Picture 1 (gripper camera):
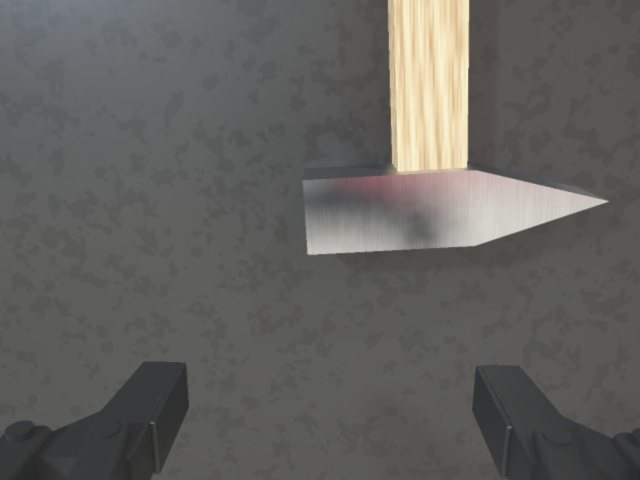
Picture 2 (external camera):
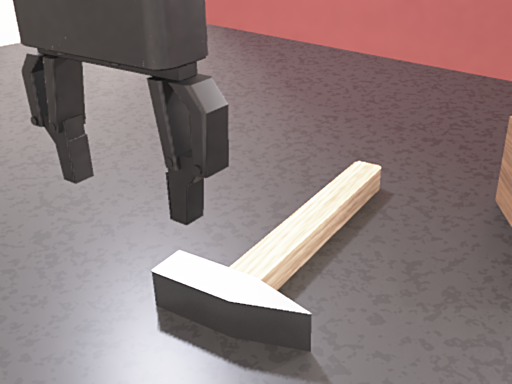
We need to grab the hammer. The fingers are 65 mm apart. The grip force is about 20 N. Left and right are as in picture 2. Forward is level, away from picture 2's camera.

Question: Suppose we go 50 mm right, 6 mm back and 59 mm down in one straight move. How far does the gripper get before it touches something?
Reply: About 72 mm
